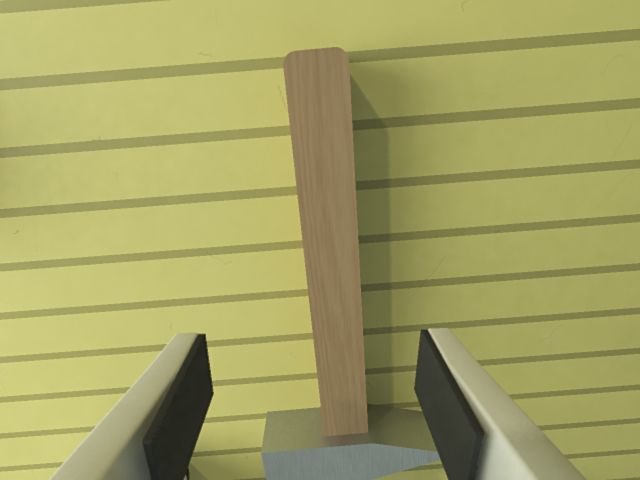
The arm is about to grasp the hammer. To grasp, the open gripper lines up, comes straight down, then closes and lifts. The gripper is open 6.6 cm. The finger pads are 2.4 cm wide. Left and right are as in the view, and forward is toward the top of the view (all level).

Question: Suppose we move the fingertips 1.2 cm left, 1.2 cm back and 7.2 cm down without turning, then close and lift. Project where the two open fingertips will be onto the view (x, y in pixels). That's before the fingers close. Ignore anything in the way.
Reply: [228, 291] and [353, 289]

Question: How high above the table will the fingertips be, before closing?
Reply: 0.2 cm

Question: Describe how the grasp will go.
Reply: A finger hits the hammer on the way in.

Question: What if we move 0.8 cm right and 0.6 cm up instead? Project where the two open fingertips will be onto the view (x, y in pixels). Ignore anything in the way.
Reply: [232, 375] and [448, 371]

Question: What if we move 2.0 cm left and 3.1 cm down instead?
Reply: [182, 313] and [346, 310]

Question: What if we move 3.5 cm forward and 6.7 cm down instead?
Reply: [242, 204] and [382, 203]

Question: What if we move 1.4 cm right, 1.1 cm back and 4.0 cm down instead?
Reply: [269, 323] and [418, 320]

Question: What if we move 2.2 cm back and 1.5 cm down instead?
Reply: [227, 384] and [400, 380]

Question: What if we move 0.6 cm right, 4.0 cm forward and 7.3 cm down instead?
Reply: [257, 192] and [393, 191]

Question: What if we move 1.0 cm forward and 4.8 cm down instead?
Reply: [238, 270] and [387, 268]
